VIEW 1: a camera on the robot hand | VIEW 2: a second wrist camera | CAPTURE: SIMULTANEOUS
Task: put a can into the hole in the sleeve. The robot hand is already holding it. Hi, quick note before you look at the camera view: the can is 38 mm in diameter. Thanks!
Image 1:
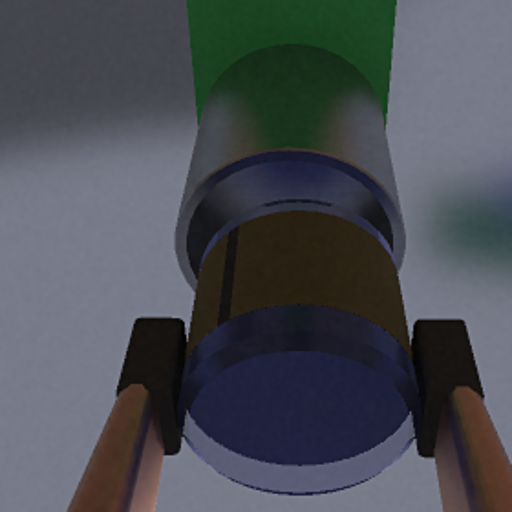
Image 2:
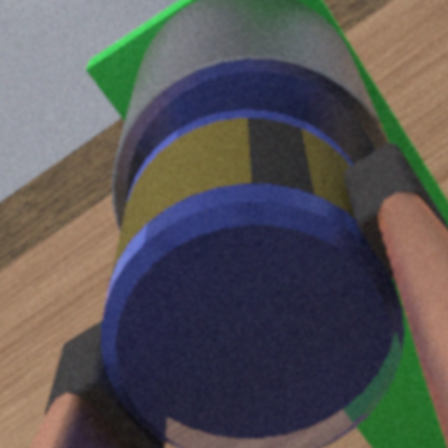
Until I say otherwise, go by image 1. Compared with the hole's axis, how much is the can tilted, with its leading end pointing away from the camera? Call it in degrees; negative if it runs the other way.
0.2
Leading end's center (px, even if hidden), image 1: (297, 275)
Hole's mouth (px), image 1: (289, 250)
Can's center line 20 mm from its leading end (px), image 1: (298, 348)
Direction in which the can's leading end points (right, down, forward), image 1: [0.02, -0.62, 0.78]
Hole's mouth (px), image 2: (255, 195)
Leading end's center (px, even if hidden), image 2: (248, 221)
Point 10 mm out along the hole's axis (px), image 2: (257, 220)
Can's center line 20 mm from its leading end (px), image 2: (251, 281)
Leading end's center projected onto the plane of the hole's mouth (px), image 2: (247, 200)
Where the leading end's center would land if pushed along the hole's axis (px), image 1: (297, 251)
